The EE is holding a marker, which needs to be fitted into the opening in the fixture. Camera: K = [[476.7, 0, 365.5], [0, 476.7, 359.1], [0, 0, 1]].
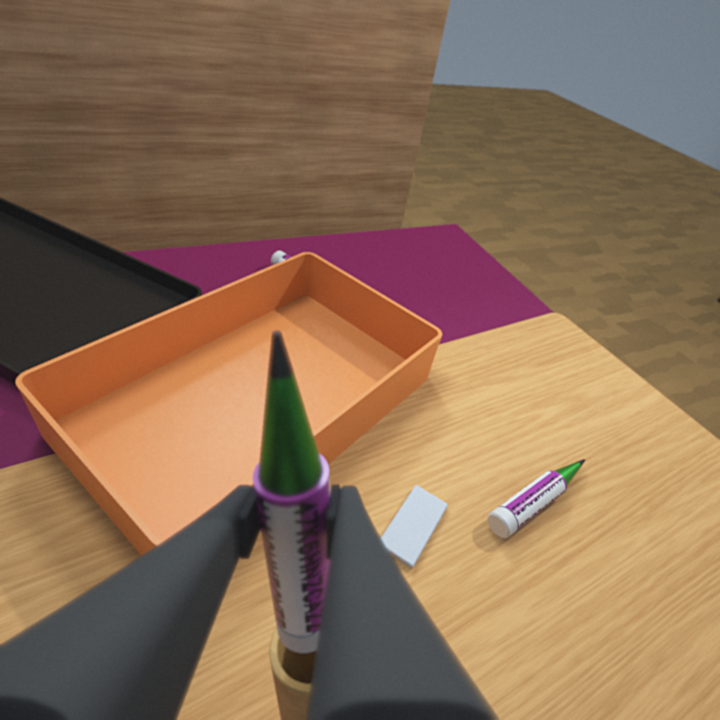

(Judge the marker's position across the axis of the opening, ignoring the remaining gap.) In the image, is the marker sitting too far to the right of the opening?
No
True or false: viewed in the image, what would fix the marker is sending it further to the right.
True
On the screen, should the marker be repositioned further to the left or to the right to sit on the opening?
It should be repositioned further to the right.
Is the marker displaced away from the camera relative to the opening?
No
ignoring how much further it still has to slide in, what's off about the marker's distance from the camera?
it's too close
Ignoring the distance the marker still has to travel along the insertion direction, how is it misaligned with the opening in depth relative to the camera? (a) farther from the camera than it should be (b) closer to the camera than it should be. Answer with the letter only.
b
